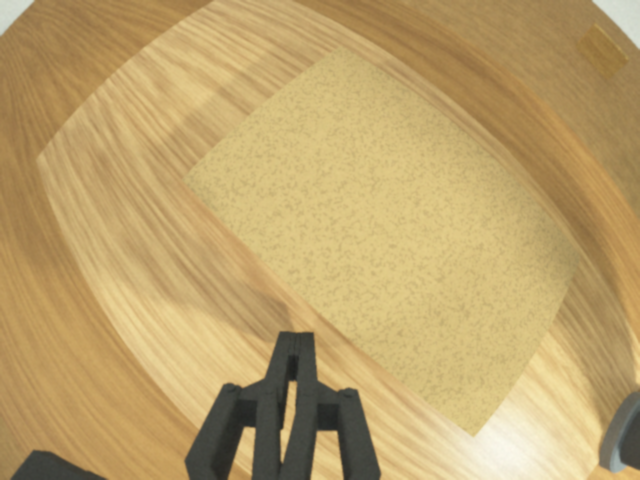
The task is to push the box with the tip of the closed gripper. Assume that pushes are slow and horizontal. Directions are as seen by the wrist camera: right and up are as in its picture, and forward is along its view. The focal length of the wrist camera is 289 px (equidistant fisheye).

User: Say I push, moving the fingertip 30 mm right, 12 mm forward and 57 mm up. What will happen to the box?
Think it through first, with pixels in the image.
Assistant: The push goes from (297, 345) to (352, 237).
In the image, it goes mostly up.
The center of mass is at (407, 226). Projected to the push's height, it's at (404, 229).
The push's line passes left of the center of mass.
Pushing up, left of the center of mass, turns it clockwise.
Answer: It slides, and turns clockwise by about 15° (seen from above).

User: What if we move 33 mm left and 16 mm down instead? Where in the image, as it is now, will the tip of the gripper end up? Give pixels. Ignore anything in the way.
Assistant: (238, 367)

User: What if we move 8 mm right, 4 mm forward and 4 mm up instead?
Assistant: (312, 335)
